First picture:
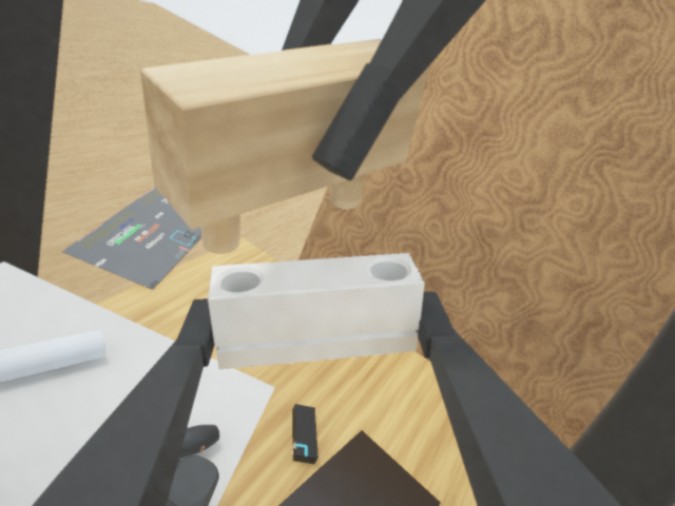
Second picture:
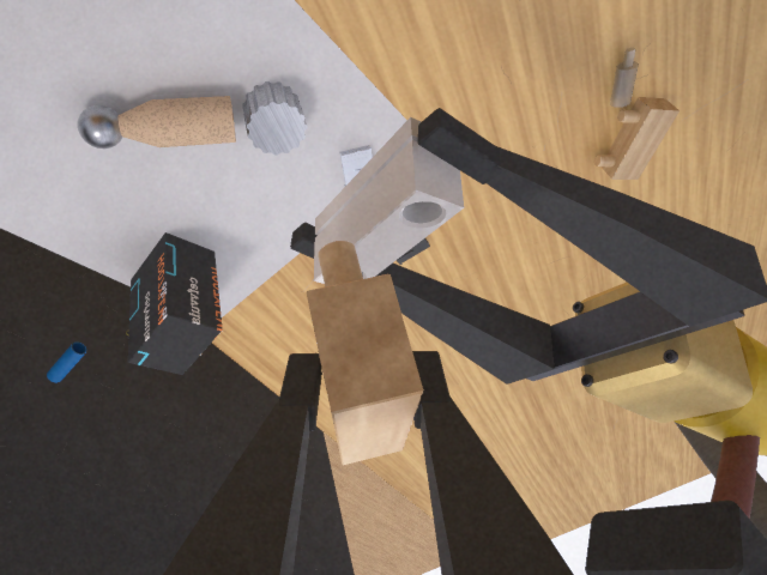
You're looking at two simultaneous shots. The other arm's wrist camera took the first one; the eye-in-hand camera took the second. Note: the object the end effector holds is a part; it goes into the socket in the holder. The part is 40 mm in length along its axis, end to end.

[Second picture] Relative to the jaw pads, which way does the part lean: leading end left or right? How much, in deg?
12 degrees left
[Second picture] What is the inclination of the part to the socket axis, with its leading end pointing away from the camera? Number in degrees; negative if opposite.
-1
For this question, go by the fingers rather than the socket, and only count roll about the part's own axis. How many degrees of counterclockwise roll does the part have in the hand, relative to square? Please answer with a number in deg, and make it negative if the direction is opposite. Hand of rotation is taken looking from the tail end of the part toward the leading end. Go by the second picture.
-1
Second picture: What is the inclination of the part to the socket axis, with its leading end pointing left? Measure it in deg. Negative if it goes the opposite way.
12
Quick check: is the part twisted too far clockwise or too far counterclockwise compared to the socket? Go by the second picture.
counterclockwise
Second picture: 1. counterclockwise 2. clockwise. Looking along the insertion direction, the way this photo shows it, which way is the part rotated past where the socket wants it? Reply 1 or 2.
1
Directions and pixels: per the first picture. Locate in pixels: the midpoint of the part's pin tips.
[287, 220]
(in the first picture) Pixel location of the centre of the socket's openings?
[315, 273]
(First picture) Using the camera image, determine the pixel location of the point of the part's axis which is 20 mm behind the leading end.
[293, 151]
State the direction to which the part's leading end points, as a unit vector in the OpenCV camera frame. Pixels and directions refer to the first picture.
[-0.13, 0.75, 0.64]
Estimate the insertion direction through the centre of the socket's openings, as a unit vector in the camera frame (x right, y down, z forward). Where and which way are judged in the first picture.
[-0.01, 0.86, 0.51]
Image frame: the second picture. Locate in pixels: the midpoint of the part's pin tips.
[339, 285]
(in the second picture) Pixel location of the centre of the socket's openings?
[381, 249]
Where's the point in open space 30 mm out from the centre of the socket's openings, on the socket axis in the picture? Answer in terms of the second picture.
[384, 354]
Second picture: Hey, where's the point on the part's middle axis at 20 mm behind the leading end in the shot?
[356, 356]
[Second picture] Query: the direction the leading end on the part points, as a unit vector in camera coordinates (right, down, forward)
[-0.24, -0.88, 0.42]
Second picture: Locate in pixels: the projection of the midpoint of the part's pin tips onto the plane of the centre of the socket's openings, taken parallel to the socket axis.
[339, 250]
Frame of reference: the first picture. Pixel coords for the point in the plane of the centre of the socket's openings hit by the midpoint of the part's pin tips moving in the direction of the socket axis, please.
[289, 255]
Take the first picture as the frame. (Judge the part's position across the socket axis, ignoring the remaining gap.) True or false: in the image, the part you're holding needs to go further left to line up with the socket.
False
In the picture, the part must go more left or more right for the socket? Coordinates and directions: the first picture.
More right
